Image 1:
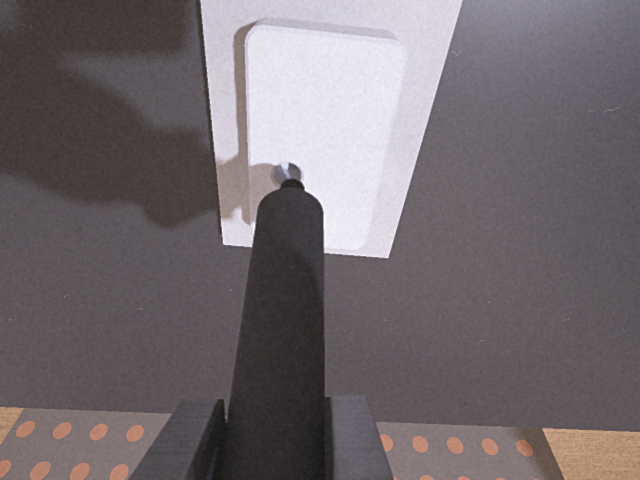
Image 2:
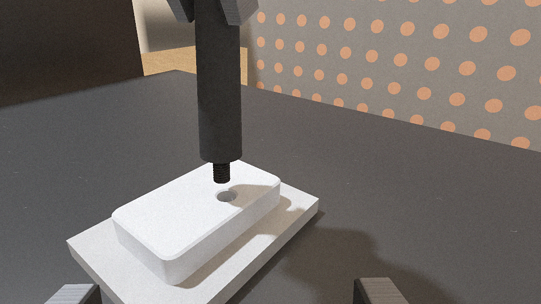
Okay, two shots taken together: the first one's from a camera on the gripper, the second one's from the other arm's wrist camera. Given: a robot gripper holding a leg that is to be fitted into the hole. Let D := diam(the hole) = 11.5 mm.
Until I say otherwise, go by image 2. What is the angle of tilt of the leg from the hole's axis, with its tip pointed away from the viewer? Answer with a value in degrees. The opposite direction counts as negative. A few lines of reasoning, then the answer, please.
If it were straight, the leg would be seen about 57° from end-on
It's seen about 61° from end-on
Its rear end leans 61 - 57 = 4° away from the viewer, so its tip points toward the viewer
=> -4
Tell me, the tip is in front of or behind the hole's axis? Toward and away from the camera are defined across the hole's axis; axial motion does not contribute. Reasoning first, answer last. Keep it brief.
Image 2: tip at (221, 180), hole at (226, 195)
Image 1: tip at (292, 188), hole at (287, 176)
Let g be the gap along the axis, d the offset away from image 2's camera, and s the offset to the right in image 2
s ≈ -2.2 mm
In image 2 it looks 8.7 mm out along the axis: 0.81 g + 0.58 d = 8.7
In image 1 it looks 2.7 mm across the axis (right is positive): 0.8 d - 0.61 s = 2.7
Solving: g = 9.5 mm, d = 1.7 mm
=> behind
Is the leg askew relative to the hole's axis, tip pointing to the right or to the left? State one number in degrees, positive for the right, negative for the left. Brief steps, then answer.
Tip at (221, 180)
50 mm back along its center line: (219, 94)
If it were straight, that would be at (217, 96)
The difference has a component of 1.9 px to the right
At about 1.99 px/mm, that's 1.9 / 1.99 = 1.0 mm
Its rear end leans asin(1.0 / 50) = 1° that way, so its tip points to the left
=> -1
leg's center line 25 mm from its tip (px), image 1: (289, 231)
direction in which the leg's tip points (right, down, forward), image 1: [-0.01, -0.68, 0.73]
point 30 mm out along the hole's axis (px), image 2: (224, 149)
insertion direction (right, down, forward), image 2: [-0.02, 0.89, 0.46]
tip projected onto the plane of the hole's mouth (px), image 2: (222, 193)
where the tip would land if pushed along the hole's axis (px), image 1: (294, 176)
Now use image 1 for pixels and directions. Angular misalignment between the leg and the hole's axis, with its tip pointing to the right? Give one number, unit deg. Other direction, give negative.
-2
